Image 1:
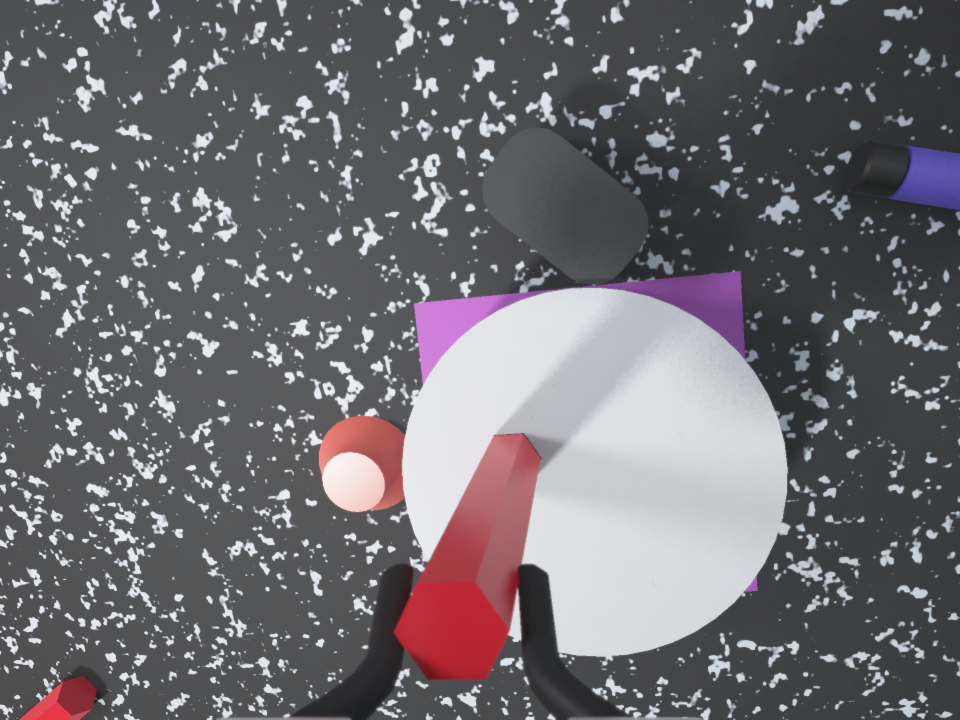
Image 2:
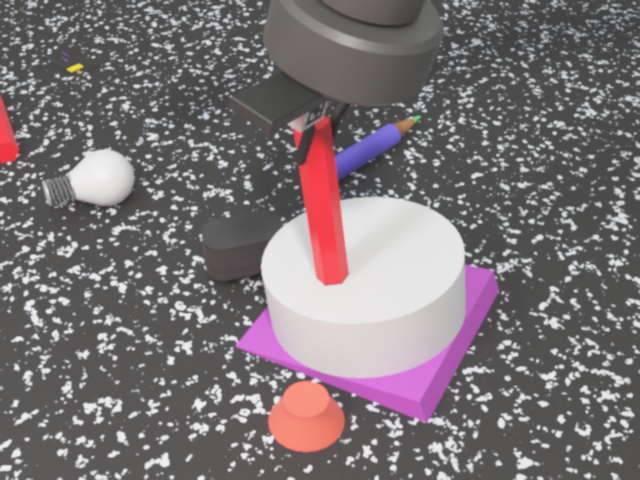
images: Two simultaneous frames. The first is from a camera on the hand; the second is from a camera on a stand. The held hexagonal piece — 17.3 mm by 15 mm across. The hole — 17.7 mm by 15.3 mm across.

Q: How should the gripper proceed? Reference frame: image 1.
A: It's lined up and straight, so slide it straight in.
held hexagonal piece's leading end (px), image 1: (510, 460)
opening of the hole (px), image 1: (511, 459)
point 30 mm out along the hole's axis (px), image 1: (499, 493)
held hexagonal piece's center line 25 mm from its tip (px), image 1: (501, 487)
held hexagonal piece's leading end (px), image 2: (332, 275)
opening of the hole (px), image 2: (332, 275)
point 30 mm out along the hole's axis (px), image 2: (326, 229)
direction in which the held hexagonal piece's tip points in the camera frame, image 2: [0.11, 0.79, 0.60]
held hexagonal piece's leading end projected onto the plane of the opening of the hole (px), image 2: (332, 275)
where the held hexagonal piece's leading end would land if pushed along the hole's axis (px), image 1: (510, 459)
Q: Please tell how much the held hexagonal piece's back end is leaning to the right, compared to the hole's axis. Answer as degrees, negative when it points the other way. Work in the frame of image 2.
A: 0
